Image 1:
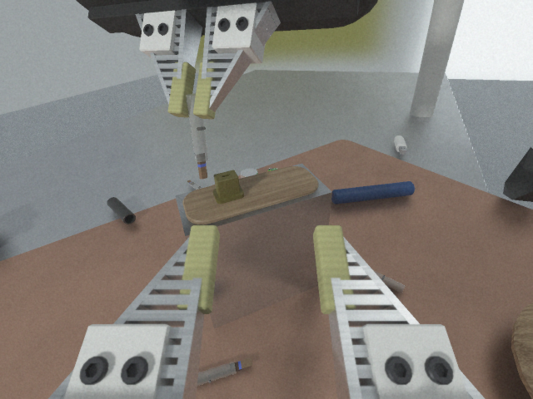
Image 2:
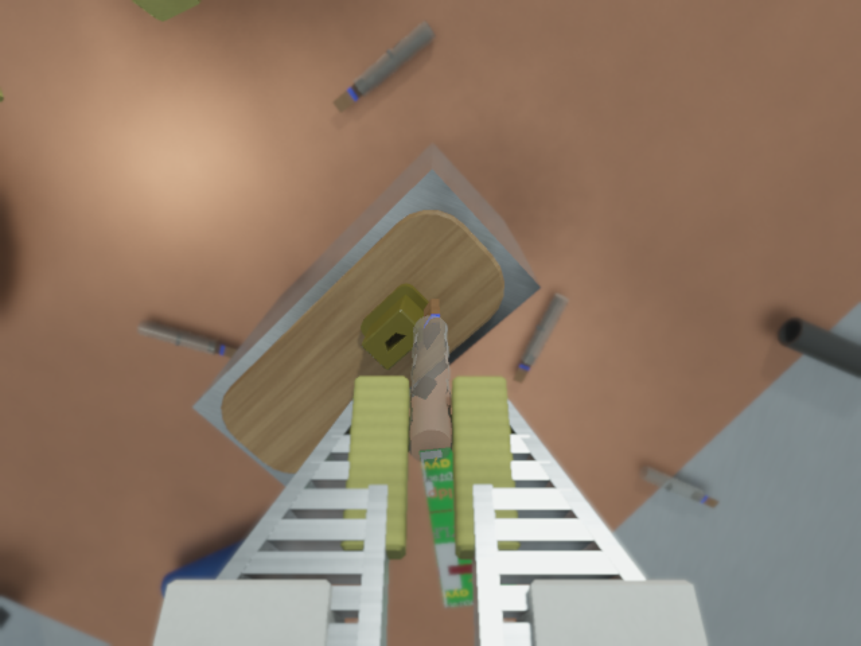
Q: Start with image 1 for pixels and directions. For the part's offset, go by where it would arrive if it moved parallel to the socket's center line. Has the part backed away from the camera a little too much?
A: No
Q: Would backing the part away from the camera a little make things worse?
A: No
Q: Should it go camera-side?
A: No.
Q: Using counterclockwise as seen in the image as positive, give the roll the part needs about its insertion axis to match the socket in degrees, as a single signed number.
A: -15
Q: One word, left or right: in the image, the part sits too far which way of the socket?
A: left
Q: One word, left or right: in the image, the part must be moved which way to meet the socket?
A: right
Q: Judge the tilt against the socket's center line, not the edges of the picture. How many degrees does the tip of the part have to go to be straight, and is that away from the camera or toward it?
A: 10°, away from the camera
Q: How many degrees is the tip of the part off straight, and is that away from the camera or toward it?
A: 10°, toward the camera
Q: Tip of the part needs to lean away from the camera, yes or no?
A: Yes
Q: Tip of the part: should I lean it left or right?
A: Right.
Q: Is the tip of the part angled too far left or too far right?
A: Too far left
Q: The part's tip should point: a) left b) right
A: b
